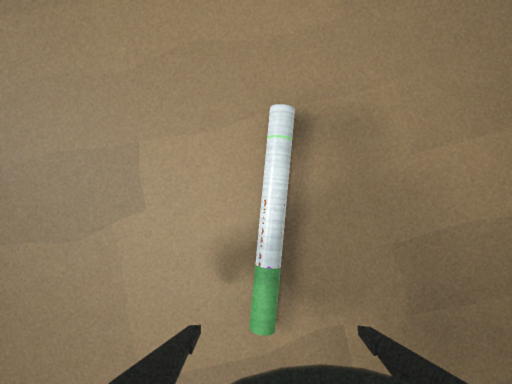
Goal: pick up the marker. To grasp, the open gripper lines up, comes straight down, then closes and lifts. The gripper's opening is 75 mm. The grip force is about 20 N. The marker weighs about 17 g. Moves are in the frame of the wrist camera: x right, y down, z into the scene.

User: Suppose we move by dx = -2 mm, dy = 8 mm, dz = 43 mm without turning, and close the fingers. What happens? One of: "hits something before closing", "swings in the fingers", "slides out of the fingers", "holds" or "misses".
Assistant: holds

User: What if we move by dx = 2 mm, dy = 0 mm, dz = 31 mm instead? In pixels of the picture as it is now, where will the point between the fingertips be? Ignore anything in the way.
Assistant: (278, 303)

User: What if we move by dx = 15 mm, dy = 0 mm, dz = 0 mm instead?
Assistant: (310, 329)

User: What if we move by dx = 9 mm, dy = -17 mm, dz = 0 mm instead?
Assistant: (297, 294)
